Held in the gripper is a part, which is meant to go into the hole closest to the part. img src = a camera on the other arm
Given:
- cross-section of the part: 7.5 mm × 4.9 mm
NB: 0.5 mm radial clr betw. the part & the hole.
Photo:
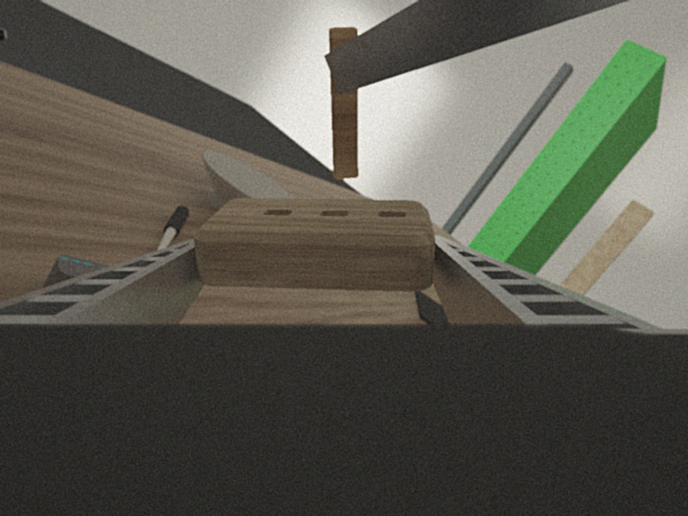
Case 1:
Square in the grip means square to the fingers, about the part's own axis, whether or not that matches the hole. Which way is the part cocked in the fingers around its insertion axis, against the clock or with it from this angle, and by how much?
Against the clock, 16°
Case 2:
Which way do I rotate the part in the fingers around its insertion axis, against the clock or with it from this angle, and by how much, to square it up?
With the clock, 16°
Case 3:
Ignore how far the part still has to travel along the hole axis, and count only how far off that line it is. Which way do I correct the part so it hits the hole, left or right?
left
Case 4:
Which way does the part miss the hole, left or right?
right
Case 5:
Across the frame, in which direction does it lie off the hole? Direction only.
right
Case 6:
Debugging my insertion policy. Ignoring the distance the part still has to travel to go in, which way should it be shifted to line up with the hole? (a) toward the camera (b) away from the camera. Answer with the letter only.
a
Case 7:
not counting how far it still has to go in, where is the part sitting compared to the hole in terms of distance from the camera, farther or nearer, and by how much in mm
farther, 2.1 mm
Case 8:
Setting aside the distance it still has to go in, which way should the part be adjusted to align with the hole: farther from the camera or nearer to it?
Nearer
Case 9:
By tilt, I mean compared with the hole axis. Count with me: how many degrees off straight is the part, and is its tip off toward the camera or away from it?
7 degrees, away from the camera.
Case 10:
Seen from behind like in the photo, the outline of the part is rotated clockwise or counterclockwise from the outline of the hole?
counterclockwise
